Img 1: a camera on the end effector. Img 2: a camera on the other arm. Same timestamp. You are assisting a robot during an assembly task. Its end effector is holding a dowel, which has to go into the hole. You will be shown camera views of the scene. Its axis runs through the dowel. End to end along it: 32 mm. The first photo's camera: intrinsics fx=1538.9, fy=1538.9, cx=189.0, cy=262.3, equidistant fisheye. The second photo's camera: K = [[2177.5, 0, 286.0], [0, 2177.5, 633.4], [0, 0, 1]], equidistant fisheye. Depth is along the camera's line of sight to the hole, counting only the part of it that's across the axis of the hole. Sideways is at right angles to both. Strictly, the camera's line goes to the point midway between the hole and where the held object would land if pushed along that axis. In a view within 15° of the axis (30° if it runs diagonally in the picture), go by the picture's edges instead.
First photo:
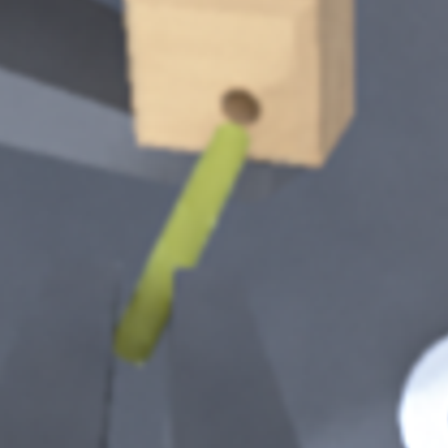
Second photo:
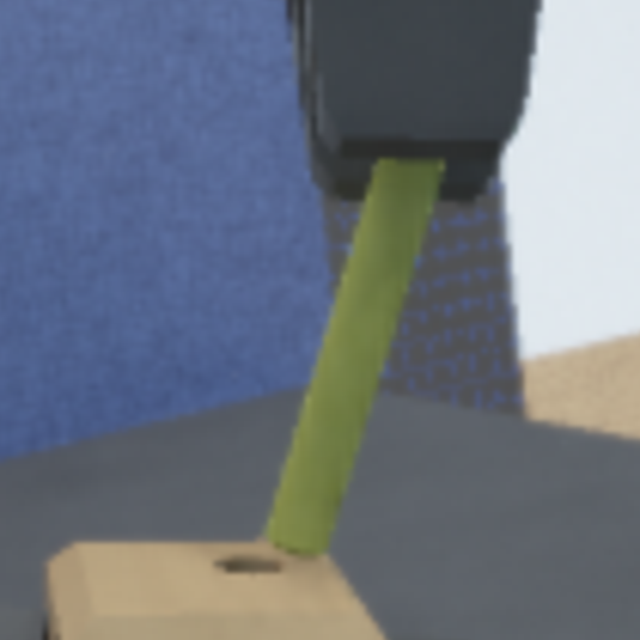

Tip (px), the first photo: [234, 134]
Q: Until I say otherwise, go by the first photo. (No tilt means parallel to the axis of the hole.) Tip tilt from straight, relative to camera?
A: 12.0° toward the camera.
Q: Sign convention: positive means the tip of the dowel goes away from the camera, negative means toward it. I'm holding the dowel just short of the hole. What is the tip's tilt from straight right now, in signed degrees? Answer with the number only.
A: -12.0
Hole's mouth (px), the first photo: [240, 108]
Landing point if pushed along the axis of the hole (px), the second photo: [293, 566]
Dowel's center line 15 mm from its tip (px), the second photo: [359, 335]
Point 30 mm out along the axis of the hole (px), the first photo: [133, 244]
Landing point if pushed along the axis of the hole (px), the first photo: [237, 130]
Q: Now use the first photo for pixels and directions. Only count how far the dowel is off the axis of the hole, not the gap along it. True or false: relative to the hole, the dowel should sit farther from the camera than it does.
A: False
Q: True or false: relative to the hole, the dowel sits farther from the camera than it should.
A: True
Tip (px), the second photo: [293, 550]
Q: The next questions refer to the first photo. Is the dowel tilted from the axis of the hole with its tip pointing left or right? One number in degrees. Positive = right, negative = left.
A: -8.4
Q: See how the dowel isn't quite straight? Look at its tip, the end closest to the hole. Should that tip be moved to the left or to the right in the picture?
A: Right
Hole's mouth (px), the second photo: [250, 564]
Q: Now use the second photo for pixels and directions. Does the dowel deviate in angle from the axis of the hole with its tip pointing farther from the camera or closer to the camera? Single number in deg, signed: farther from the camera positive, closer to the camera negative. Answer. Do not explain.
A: -2.3
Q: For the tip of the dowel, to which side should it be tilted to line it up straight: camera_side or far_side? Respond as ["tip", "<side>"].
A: ["tip", "far_side"]
